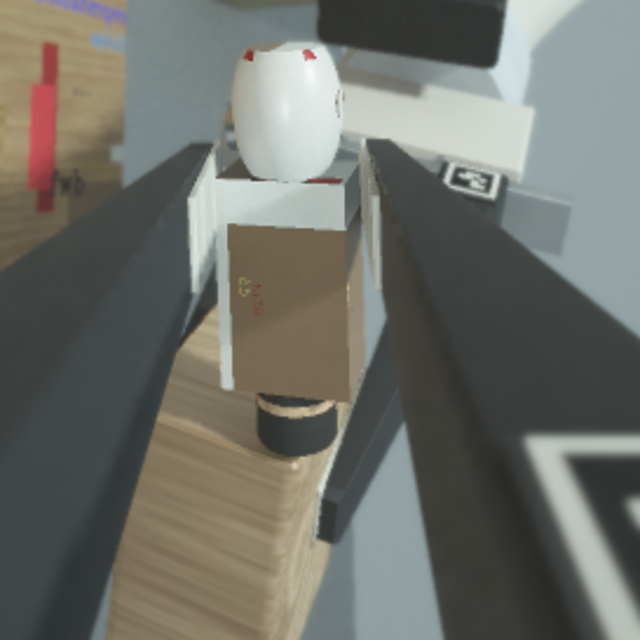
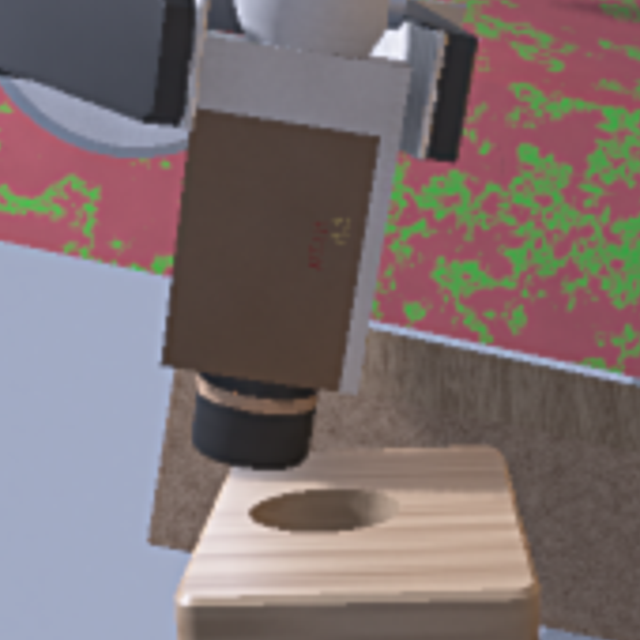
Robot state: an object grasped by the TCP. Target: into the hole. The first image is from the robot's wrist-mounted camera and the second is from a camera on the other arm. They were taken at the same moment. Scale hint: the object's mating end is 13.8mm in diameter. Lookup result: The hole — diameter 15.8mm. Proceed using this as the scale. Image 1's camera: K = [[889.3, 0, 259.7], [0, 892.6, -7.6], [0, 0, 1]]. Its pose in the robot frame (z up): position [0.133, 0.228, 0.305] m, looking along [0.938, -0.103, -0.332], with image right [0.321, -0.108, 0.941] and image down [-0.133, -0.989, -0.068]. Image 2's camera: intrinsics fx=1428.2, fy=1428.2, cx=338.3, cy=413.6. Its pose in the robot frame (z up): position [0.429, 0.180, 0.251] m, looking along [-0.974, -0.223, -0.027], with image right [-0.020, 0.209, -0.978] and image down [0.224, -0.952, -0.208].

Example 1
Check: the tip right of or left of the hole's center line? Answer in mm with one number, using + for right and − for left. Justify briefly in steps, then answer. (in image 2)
Tip at (249, 450), hole at (325, 509)
Gap along the axis ≈ 1.7 mm
Pushed straight in, it lands at (250, 464)
Its miss has a component of 72.2 px left
Scale that way ≈ 9.11 px/mm
Offset = 72.2 / 9.11 = 7.9 mm
Final answer: -7.9
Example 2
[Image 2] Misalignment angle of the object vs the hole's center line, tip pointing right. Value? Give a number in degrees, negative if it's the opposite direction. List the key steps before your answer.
Tip at (249, 450)
50 mm back along its center line: (313, 8)
If it were straight, that would be at (224, 3)
The difference has a component of 88.1 px right
At about 9.33 px/mm, that's 88.1 / 9.33 = 9.4 mm
Its back end leans asin(9.4 / 50) = 11° that way, so its tip points left
Final answer: -11
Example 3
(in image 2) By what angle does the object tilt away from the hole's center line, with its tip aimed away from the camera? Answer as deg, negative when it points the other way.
5
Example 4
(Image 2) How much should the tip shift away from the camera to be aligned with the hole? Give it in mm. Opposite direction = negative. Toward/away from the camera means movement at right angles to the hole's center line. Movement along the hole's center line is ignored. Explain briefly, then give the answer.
Image 2: tip at (249, 450), hole at (325, 509)
Image 1: tip at (297, 434), hole at (278, 367)
Let g be the gap along the axis, d the offset away from image 2's camera, and s the offset to the right in image 2
s ≈ -7.9 mm
In image 2 it looks 7.2 mm out along the axis: 0.96 g + 0.29 d + 0.01 s = 7.2
In image 1 it looks -9.9 mm out along the axis: 0.84 g - 0.54 d + 0.08 s = -9.9
Solving: g = 1.6 mm, d = 19.7 mm
Final answer: -19.7
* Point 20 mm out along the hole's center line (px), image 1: (292, 273)
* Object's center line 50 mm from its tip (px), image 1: (287, 146)
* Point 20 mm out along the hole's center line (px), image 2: (316, 317)
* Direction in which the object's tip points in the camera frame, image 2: [-0.15, 0.95, 0.29]
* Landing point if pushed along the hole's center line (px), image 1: (296, 443)
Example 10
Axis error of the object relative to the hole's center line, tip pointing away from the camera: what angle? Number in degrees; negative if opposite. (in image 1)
-6
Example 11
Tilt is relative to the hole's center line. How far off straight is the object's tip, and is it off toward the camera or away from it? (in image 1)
6°, toward the camera
